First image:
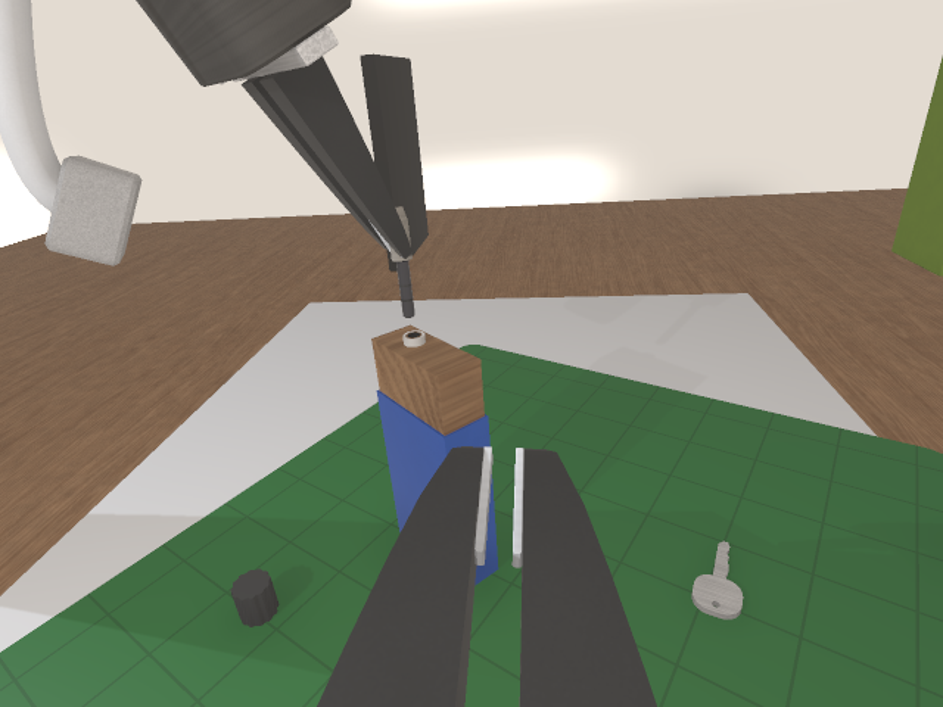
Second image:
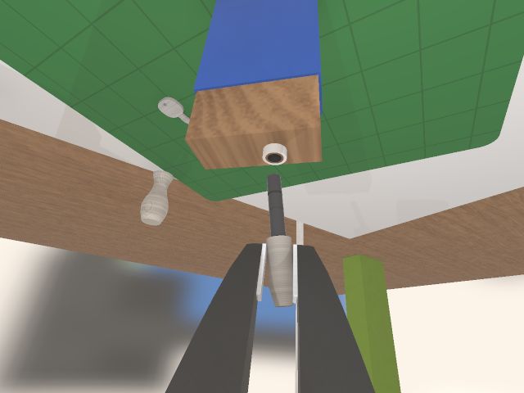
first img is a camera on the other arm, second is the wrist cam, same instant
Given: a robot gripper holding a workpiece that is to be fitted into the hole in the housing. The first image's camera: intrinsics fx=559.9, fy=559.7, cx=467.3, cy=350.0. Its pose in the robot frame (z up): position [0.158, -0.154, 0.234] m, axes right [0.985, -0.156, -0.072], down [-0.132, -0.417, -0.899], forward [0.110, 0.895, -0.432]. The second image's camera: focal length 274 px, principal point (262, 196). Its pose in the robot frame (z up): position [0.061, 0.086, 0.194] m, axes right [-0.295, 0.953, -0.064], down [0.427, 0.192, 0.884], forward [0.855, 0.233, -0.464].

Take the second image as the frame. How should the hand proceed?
Tilt the workpiece's back end 6.7° left and 2.4° closer to the camera, pivoting on its tip. Shift the workpiece 1.2 mm farther from the camera. Then push it straight in.

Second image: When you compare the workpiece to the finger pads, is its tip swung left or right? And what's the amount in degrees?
Left, 6.5°
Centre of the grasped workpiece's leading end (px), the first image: (409, 316)
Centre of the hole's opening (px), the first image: (413, 335)
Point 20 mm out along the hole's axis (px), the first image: (409, 299)
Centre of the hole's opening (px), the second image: (274, 158)
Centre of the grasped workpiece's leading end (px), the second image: (273, 175)
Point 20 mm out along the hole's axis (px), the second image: (272, 194)
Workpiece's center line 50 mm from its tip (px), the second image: (282, 290)
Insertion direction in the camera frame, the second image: [0.06, -0.88, 0.46]
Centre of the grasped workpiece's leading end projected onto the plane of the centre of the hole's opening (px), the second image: (274, 156)
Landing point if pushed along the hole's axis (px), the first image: (411, 335)

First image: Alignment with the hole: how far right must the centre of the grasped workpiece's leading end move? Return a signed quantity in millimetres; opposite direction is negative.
1.1
